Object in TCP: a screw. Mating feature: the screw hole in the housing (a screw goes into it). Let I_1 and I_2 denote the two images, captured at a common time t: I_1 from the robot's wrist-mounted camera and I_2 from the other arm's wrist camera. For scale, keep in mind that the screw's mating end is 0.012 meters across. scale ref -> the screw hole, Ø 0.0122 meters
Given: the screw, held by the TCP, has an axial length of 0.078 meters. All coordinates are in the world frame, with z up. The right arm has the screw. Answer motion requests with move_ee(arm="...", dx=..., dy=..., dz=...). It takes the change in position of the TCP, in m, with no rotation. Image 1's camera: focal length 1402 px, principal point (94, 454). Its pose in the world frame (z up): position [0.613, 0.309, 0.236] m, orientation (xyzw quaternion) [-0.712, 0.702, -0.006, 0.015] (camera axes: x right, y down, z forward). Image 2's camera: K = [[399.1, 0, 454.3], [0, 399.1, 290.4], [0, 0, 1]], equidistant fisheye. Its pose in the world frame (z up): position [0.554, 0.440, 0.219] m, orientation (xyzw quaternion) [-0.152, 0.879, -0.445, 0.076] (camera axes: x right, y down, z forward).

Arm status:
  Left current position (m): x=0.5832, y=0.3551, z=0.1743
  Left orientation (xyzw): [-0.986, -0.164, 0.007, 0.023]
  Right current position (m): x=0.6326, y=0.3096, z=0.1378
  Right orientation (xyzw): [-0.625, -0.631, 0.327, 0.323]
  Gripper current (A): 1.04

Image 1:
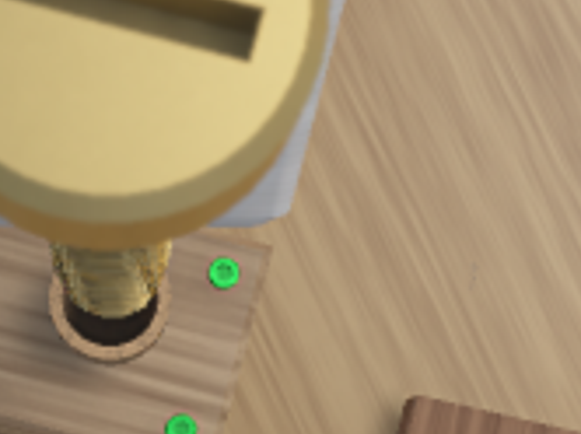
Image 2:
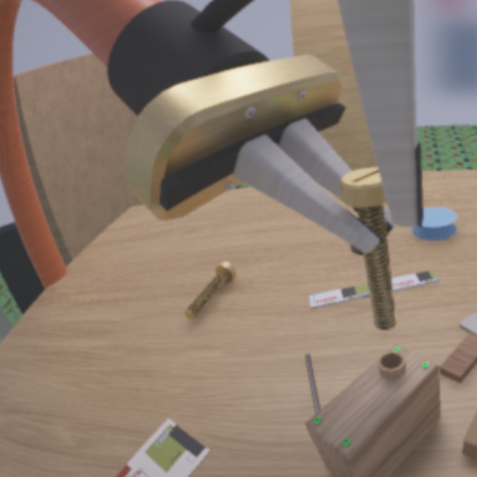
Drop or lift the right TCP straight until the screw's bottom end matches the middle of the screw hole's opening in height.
move_ee(arm="right", dx=0.0000, dy=0.0000, dz=-0.0270)
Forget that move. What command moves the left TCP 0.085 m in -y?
move_ee(arm="left", dx=0.0000, dy=-0.0850, dz=0.0000)
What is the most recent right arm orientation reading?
[-0.625, -0.631, 0.327, 0.323]
